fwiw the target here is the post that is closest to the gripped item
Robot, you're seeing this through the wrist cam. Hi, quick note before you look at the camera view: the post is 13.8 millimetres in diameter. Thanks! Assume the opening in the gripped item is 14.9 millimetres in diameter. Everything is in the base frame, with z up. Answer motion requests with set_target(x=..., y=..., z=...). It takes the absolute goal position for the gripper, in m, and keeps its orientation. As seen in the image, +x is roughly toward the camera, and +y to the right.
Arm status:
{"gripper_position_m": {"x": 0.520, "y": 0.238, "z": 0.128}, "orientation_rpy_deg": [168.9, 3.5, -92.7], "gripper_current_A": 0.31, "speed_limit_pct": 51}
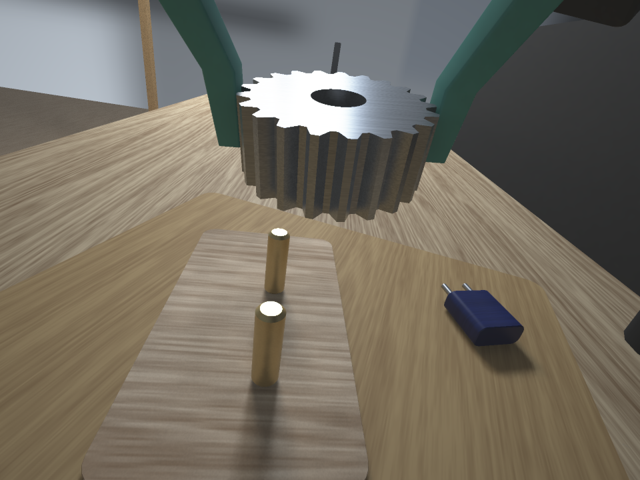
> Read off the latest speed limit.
51%
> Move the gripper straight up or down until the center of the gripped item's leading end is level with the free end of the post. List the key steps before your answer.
Now at {"x": 0.520, "y": 0.238, "z": 0.128}
Move by {"x": 0.000, "y": 0.000, "z": -0.071}
x: 0.520 + 0.000 = 0.520
y: 0.238 + 0.000 = 0.238
z: 0.128 - 0.071 = 0.057
Final answer: set_target(x=0.520, y=0.238, z=0.057)
